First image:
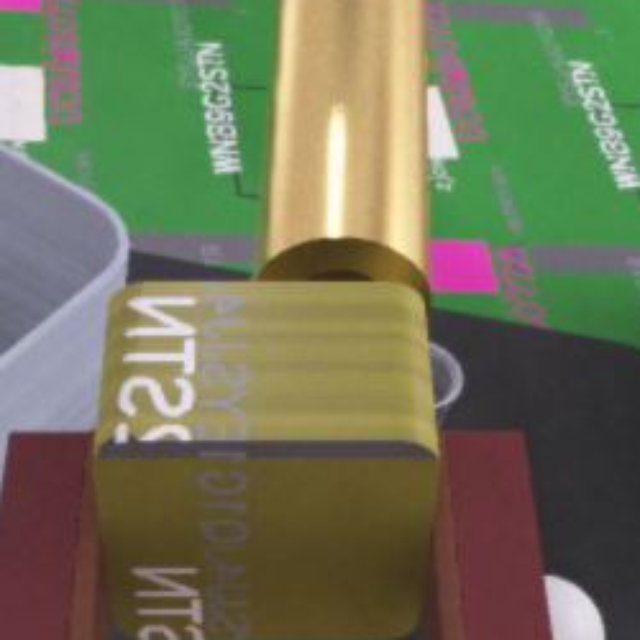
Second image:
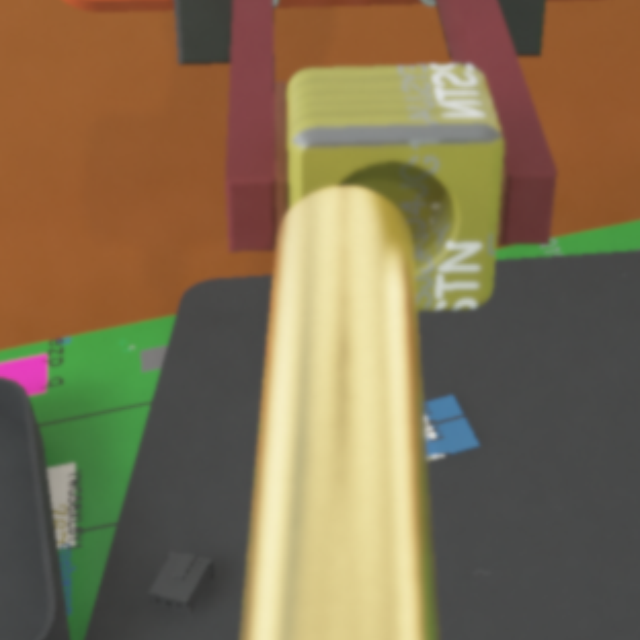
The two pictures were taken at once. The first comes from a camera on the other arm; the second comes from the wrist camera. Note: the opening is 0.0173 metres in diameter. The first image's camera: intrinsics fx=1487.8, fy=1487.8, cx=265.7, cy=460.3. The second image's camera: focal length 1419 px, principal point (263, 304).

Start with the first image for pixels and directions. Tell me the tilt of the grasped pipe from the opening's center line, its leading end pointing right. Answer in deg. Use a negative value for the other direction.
-3
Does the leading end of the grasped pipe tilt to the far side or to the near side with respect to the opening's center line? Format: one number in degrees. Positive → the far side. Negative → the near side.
2
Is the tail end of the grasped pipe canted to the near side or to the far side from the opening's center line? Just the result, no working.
near side
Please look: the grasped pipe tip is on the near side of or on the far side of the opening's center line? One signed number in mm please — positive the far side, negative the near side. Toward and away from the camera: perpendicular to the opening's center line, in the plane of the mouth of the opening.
-1.4
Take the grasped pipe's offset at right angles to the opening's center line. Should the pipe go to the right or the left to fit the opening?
It should go to the left.
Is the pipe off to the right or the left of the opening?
It's off to the right.
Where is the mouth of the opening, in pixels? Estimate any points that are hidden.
(274, 378)
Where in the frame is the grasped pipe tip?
(340, 302)
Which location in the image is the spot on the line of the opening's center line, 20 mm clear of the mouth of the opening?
(273, 231)
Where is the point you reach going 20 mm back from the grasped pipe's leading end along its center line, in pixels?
(345, 160)
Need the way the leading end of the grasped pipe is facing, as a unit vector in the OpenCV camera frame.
[-0.05, 0.79, -0.60]
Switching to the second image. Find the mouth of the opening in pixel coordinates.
(389, 223)
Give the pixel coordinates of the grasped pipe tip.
(344, 247)
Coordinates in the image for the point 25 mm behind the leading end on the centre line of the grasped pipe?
(343, 360)
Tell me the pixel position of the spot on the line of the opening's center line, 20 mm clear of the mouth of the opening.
(402, 309)
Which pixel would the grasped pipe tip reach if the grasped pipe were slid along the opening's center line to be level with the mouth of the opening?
(341, 213)
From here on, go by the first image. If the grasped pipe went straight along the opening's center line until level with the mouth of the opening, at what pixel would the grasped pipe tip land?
(343, 366)
